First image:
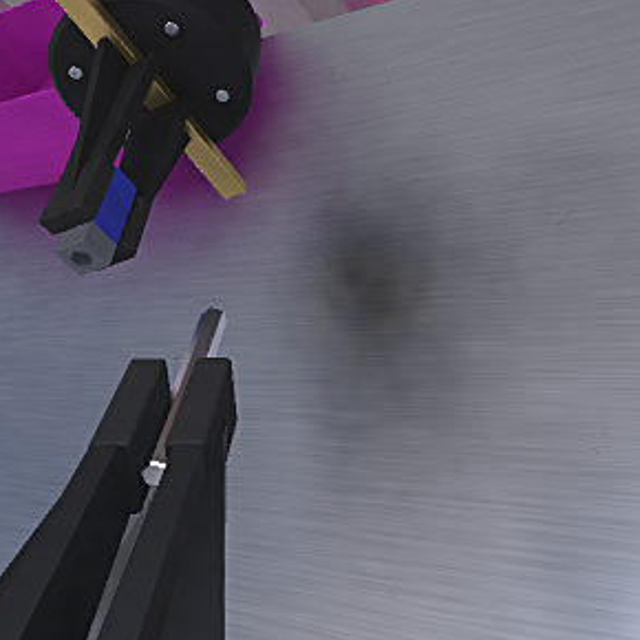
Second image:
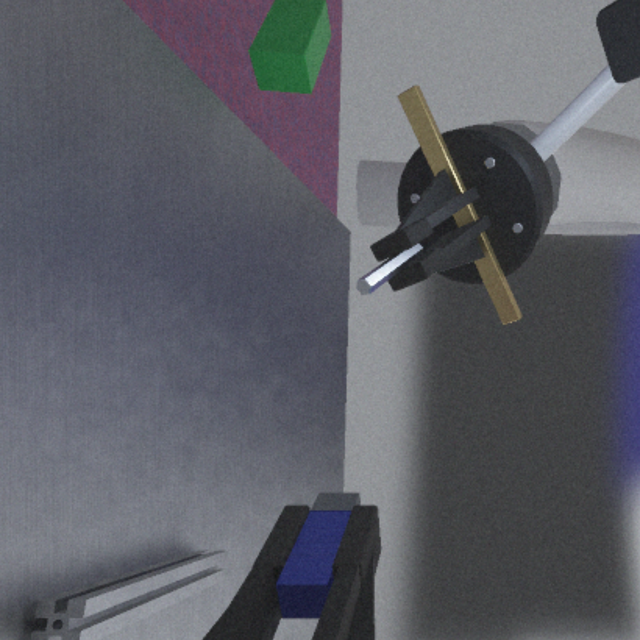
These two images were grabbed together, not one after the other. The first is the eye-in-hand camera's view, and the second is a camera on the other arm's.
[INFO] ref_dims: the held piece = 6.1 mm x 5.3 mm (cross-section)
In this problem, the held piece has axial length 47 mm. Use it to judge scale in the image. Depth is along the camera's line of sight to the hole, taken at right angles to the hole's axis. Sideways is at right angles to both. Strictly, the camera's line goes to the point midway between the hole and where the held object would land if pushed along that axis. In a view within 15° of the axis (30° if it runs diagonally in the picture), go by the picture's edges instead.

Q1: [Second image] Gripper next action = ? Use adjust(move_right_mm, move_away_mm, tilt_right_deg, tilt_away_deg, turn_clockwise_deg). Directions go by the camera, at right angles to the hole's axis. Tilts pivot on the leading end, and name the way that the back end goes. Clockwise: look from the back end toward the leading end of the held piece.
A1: adjust(25.2, 49.4, -11, 13, -13)
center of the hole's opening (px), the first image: (82, 259)
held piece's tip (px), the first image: (214, 317)
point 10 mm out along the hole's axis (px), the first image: (71, 285)
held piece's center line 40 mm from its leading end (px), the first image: (167, 445)
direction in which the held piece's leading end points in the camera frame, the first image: [-0.03, -0.38, 0.92]
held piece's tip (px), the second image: (363, 287)
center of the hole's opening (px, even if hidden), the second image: (341, 507)
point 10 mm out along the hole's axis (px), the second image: (349, 486)
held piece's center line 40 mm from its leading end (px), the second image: (409, 253)
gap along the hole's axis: 43 mm
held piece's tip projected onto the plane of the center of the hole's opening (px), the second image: (328, 329)
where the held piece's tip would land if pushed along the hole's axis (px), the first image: (238, 193)
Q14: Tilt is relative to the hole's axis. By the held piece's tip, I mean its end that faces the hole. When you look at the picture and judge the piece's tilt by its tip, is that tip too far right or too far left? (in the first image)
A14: The tip is too far right.
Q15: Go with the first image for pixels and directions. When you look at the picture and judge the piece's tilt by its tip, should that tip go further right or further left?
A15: The tip should go further left.
